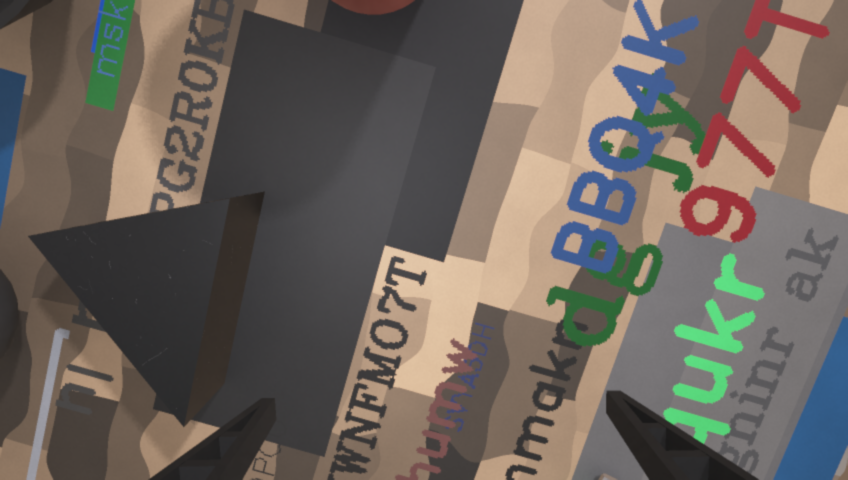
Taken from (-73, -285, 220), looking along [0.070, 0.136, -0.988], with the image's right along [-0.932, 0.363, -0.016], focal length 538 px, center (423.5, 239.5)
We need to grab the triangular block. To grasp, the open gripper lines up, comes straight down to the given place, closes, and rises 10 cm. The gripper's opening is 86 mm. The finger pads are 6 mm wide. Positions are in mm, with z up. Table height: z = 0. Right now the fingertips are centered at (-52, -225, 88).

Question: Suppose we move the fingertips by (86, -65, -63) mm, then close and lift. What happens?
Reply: It's held firmly, and lifts cleanly.

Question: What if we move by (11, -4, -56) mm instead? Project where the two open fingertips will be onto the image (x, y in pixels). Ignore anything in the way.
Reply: (288, 337) and (524, 332)

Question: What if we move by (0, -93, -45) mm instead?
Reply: (199, 89) and (468, 80)

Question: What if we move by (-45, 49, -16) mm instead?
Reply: (495, 476) and (788, 471)
